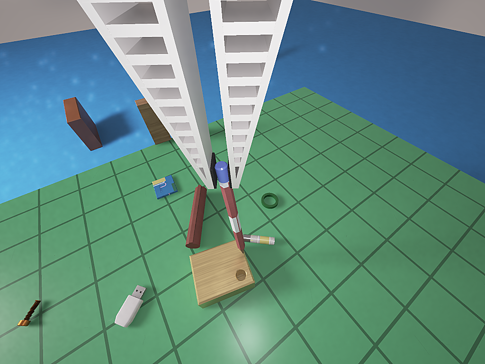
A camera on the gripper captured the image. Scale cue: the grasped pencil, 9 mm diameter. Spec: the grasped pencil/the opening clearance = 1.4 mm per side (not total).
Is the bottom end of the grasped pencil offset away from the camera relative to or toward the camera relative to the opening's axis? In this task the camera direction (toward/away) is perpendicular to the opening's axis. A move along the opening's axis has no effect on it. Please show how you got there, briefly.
Leading end at [243, 253], opening at [240, 274]
Gap along the axis ≈ 1.2 mm
Pushed straight in, it lands at [243, 253]
Its miss has a component of 20.8 px away from the camera
Scale that way ≈ 0.88 px/mm
Offset = 20.8 / 0.88 = 23.6 mm
=> away
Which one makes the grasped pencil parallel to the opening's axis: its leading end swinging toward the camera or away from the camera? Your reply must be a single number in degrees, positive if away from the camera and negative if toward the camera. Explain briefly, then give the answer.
Leading end at [243, 253]
50 mm back along its center line: [238, 233]
If it were straight, that would be at [242, 236]
The difference has a component of 3.4 px away from the camera
At about 0.93 px/mm, that's 3.4 / 0.93 = 3.7 mm
Its top leans asin(3.7 / 50) = 4° that way, so its leading end points toward the camera
=> 4
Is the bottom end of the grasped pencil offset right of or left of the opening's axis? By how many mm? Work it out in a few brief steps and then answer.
Leading end at [243, 253], opening at [240, 274]
Gap along the axis ≈ 1.2 mm
Pushed straight in, it lands at [243, 253]
Its miss has a component of 3.9 px right
Scale that way ≈ 0.85 px/mm
Offset = 3.9 / 0.85 = 4.6 mm
=> 4.6 mm right
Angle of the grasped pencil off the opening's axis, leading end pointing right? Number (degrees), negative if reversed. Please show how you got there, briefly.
Leading end at [243, 253]
50 mm back along its center line: [238, 233]
If it were straight, that would be at [242, 236]
The difference has a component of 3.7 px left
At about 0.98 px/mm, that's 3.7 / 0.98 = 3.8 mm
Its top leans asin(3.8 / 50) = 4° that way, so its leading end points right
=> 4
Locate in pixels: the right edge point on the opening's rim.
[246, 274]
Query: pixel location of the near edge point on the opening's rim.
[241, 280]
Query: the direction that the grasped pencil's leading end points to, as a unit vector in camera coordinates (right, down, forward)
[0.09, 0.68, 0.73]
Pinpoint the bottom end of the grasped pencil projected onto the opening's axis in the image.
[240, 274]
